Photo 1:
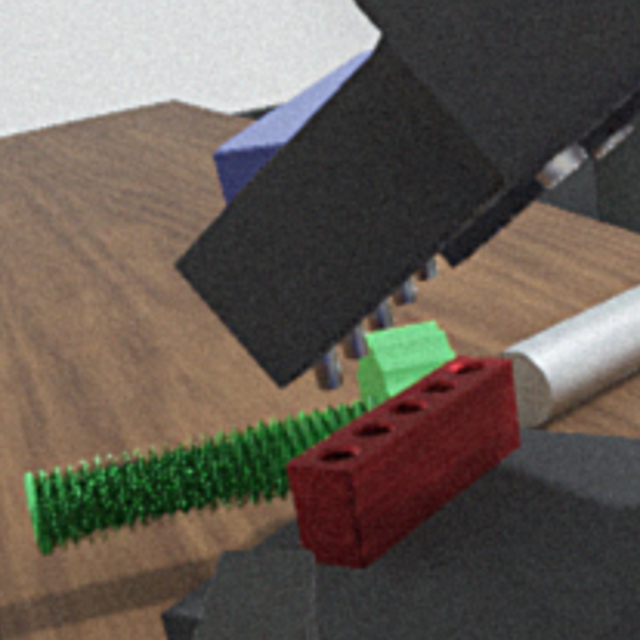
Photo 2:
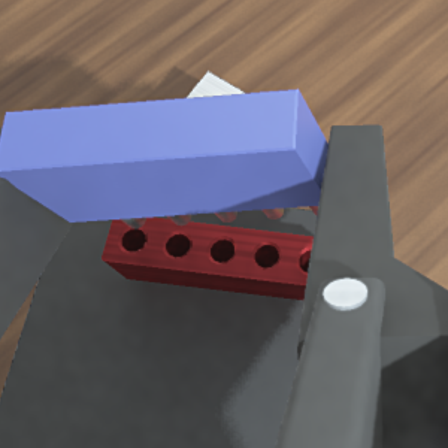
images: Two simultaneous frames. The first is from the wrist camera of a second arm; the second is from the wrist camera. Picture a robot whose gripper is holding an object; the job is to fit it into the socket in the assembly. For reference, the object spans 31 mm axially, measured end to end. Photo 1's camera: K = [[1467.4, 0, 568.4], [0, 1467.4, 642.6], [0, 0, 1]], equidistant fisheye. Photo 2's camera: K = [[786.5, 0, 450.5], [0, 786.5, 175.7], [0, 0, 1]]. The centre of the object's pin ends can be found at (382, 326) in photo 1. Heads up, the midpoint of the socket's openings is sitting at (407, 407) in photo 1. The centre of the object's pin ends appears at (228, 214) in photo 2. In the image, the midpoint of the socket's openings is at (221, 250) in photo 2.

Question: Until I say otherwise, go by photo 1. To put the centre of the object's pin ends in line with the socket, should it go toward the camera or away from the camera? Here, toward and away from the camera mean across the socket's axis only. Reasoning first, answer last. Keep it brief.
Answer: Photo 1: lower end at (382, 326), socket at (407, 407)
Photo 2: lower end at (228, 214), socket at (221, 250)
Let g be the gap along the axis, d the offset away from photo 1's camera, and s the offset to the right in photo 1
s ≈ -1.7 mm
In photo 1 it looks 10.5 mm out along the axis: 0.95 g + 0.31 d = 10.5
In photo 2 it looks 4.4 mm across the axis (right is positive): 0.98 d - 0.22 s = 4.4
Solving: g = 9.7 mm, d = 4.1 mm
Answer: toward
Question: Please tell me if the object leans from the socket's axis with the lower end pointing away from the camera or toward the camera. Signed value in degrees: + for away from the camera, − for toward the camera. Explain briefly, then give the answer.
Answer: If it were straight, the object would be seen about 75° from end-on
It's seen about 68° from end-on
Its tail end leans 75 - 68 = 7° toward the camera, so its lower end points away from the camera
Answer: +7
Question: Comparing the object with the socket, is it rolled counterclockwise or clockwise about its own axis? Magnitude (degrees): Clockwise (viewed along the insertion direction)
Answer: counterclockwise, 8 deg
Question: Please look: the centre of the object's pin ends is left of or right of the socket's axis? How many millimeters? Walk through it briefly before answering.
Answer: Lower end at (382, 326), socket at (407, 407)
Gap along the axis ≈ 9.7 mm
Pushed straight in, it lands at (392, 399)
Its miss has a component of 13.5 px left
Scale that way ≈ 7.89 px/mm
Offset = 13.5 / 7.89 = 1.7 mm
Answer: left, 1.7 mm
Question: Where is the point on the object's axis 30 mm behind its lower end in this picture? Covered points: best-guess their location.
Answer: (328, 101)
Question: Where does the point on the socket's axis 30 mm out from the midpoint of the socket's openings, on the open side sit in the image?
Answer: (375, 173)
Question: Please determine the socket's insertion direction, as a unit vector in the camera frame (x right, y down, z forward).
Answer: [0.09, 0.88, 0.47]
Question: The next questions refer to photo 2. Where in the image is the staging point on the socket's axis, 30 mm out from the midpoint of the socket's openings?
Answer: (175, 188)
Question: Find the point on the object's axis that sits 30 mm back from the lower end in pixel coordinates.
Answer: (149, 133)
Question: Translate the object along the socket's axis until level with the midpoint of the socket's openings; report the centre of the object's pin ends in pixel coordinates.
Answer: (240, 232)
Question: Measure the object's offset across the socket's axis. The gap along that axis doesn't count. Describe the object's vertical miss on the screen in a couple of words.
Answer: Too far up
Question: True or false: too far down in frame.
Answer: False
